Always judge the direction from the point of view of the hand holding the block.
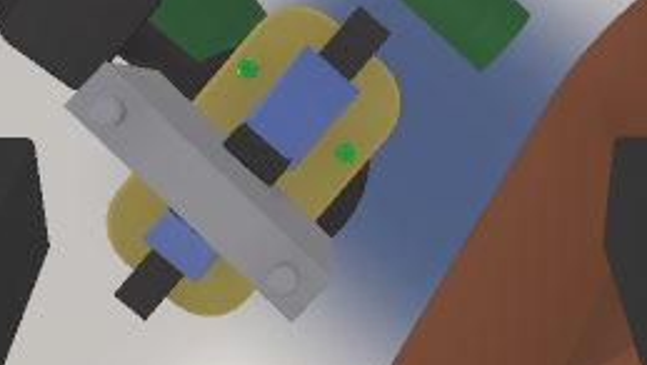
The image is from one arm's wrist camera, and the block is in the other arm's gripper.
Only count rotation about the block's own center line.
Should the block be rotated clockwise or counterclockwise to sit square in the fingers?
clockwise
